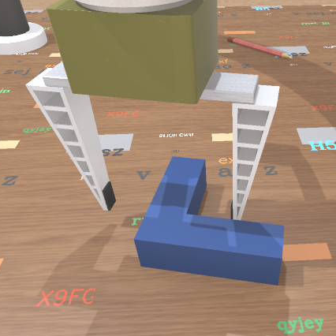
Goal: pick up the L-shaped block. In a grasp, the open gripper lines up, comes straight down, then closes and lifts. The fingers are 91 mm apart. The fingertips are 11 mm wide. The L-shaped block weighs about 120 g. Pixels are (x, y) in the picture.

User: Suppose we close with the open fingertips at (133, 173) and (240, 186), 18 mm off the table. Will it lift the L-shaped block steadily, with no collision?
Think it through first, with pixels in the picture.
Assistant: Way in: clear.
The fingers overlap it by 11 mm from their tips.
Width at the pads: 27 mm
Once gripped, the pads press on it head-on.
Weight: about 120 g
Center of mass: (197, 224), 49 mm horizontally from the middle of where it's gripped
The pads can hold that.
Answer: Yes.
